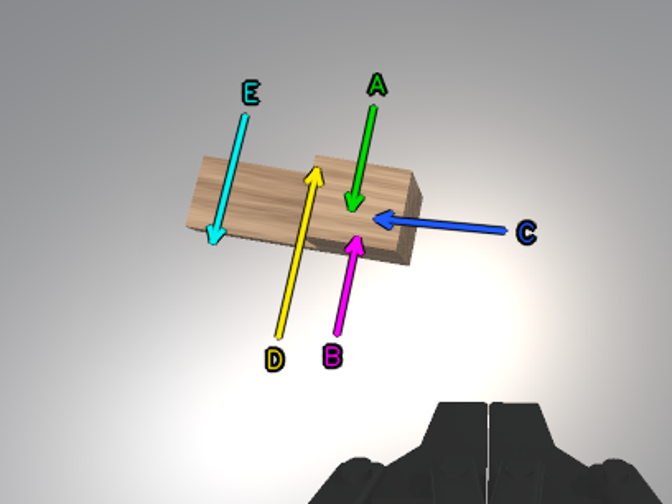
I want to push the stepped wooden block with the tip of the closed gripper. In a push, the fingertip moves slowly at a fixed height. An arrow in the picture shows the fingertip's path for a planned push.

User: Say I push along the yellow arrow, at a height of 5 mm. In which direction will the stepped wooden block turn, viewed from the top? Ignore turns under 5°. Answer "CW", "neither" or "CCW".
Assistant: CW
